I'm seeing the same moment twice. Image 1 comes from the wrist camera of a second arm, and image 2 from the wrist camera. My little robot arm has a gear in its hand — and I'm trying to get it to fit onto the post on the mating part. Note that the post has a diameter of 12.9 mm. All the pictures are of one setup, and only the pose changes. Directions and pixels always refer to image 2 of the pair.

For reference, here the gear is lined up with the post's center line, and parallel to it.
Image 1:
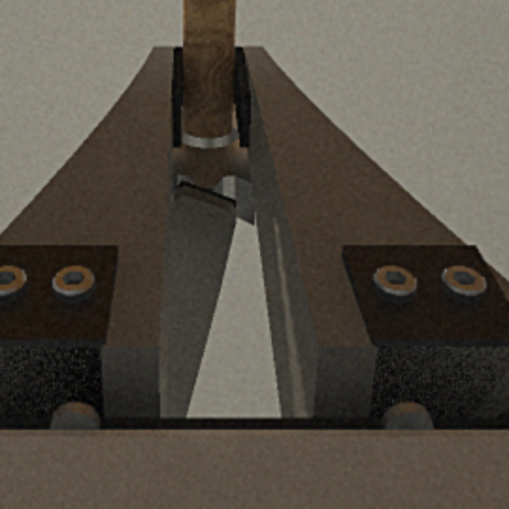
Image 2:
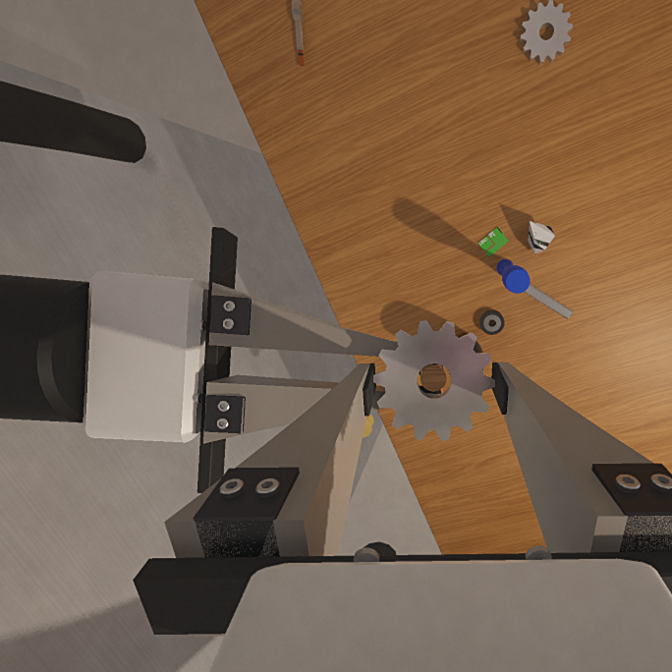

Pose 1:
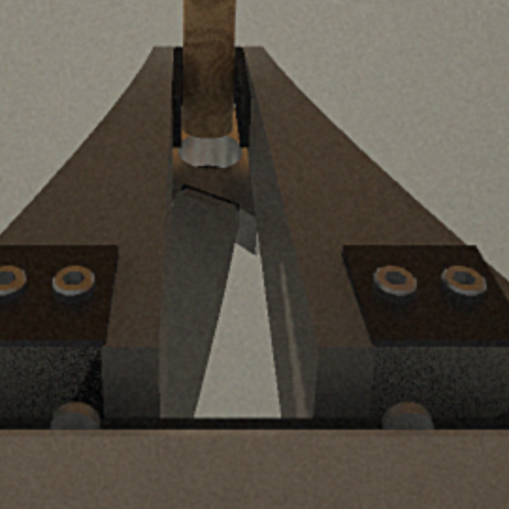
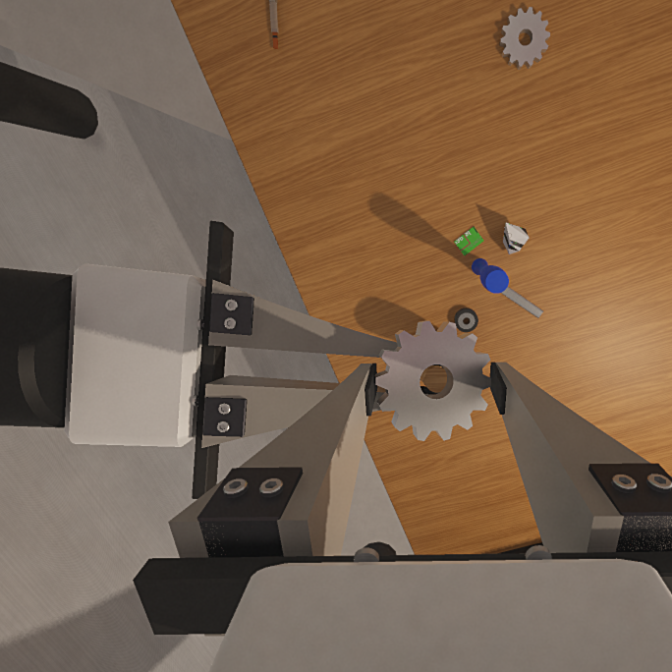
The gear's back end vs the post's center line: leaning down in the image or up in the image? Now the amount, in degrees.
Down, 1°
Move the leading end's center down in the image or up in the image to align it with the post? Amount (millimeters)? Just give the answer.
Down, 1.0 mm
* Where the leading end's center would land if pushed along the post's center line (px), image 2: x=430, y=377
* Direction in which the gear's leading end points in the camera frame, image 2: [-0.24, -0.08, 0.97]

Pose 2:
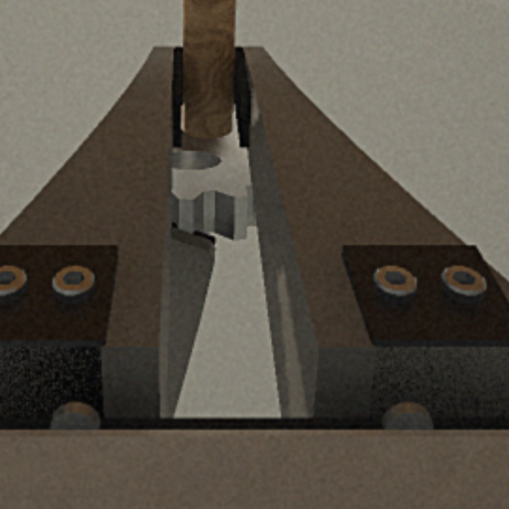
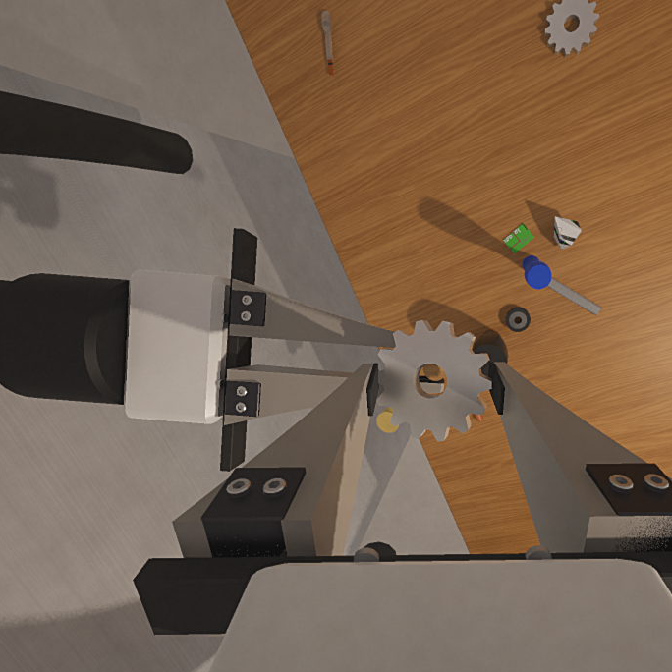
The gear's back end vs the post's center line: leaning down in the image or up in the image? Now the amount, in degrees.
0°
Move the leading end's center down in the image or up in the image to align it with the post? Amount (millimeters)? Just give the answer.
Up, 4.4 mm
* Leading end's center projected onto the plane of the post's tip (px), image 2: x=435, y=376
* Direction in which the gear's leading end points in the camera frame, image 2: [0.25, -0.04, 0.97]

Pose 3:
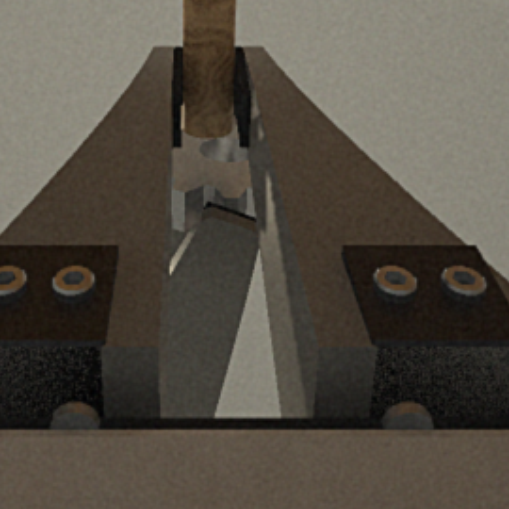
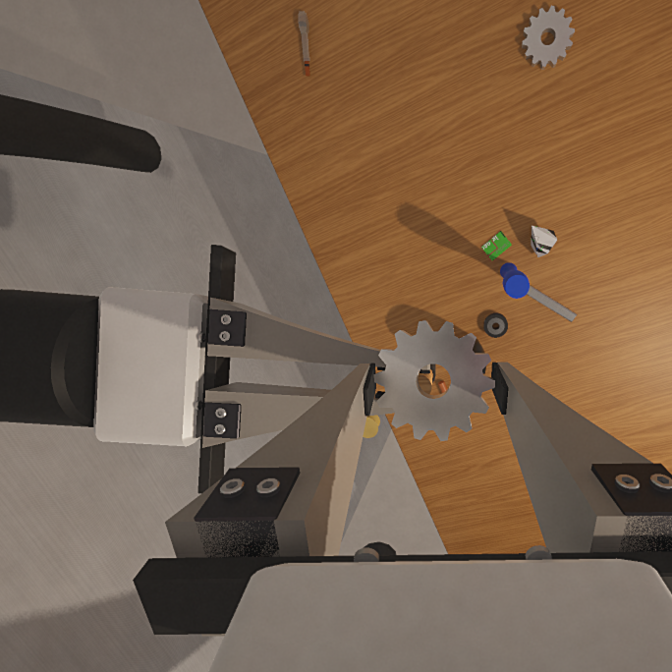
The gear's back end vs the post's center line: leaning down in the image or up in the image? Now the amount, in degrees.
0°
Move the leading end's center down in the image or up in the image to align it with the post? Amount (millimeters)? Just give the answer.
Down, 5.5 mm
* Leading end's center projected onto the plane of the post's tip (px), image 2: x=434, y=376
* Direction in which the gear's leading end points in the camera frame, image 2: [0.08, -0.05, 1.00]

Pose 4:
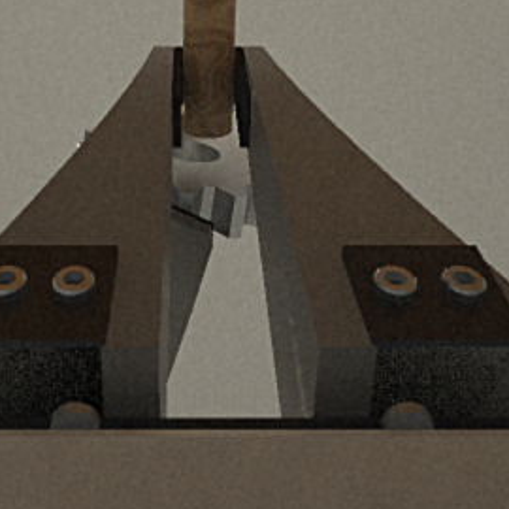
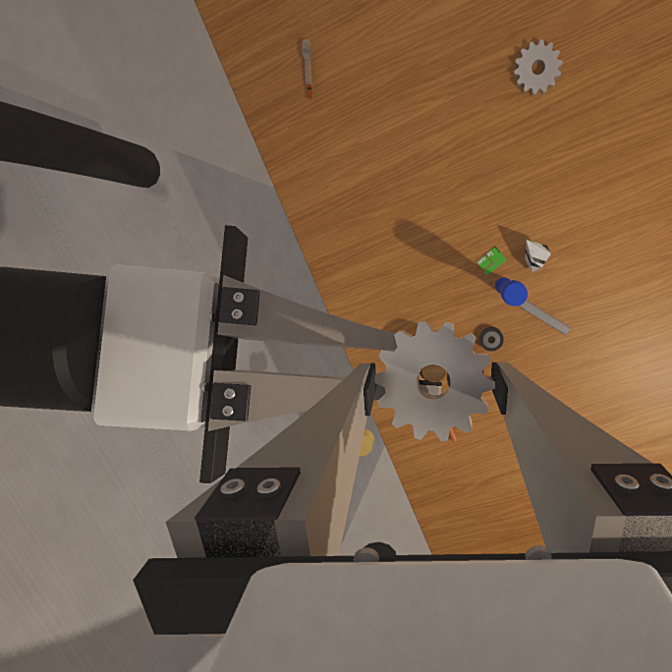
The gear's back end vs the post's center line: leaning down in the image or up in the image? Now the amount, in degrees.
Down, 7°
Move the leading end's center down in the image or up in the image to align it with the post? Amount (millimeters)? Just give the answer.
Up, 4.5 mm
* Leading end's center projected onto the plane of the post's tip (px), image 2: x=434, y=378
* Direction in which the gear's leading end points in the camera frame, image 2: [0.12, -0.09, 0.99]

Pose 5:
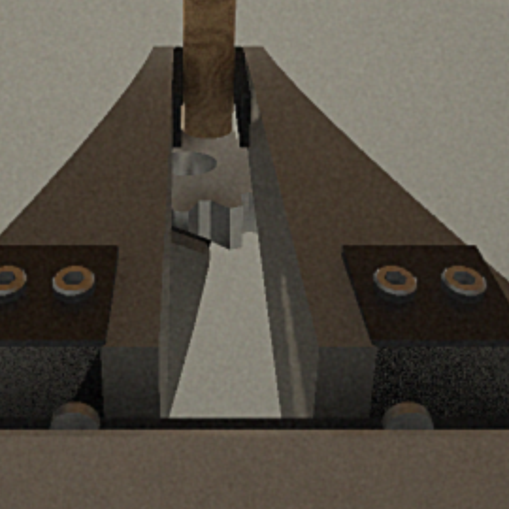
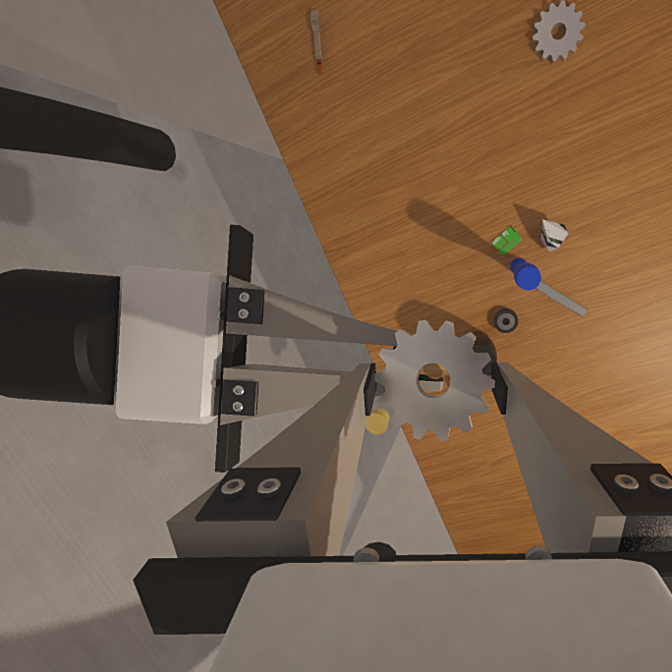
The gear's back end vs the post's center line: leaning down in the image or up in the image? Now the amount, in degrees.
Up, 1°
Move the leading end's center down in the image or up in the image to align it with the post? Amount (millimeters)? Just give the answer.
Up, 5.4 mm
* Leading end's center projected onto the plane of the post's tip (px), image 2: x=435, y=376
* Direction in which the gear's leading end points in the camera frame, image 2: [0.13, -0.02, 0.99]
